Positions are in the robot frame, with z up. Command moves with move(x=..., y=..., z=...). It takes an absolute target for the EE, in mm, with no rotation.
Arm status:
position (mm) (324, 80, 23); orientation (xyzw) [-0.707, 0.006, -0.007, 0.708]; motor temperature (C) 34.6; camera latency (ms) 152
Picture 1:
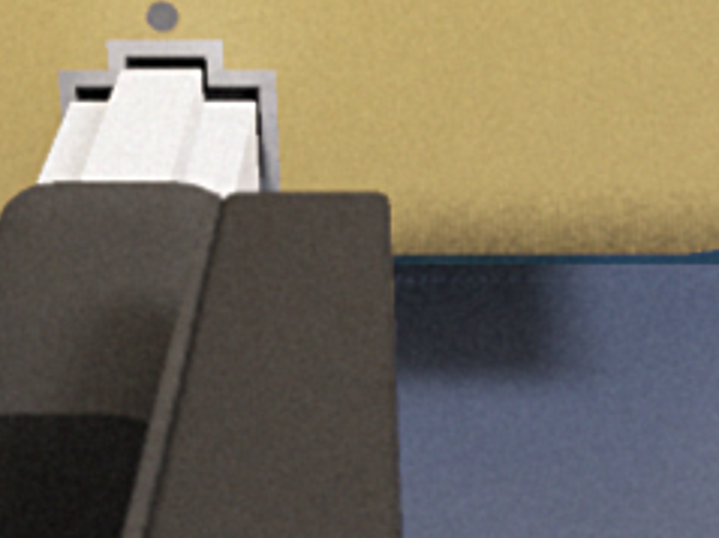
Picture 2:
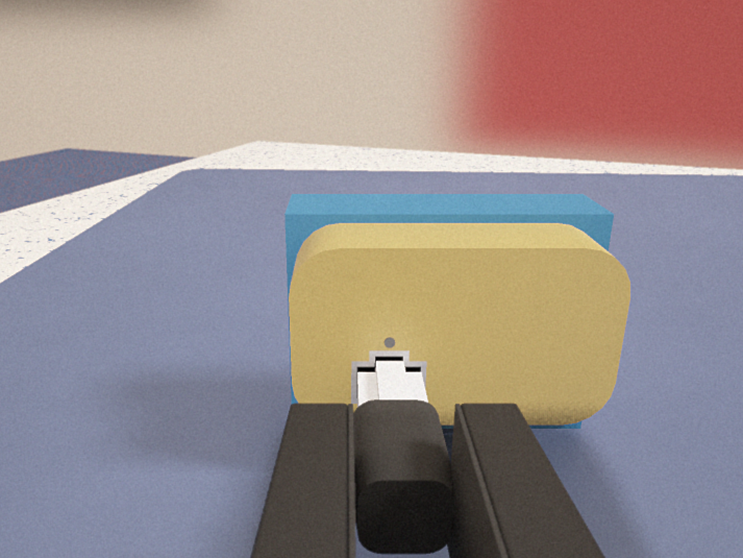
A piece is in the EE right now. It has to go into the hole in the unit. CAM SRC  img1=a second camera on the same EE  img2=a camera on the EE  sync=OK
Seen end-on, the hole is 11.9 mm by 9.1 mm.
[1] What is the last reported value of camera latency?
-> 152 ms
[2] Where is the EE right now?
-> (324, 80, 23)
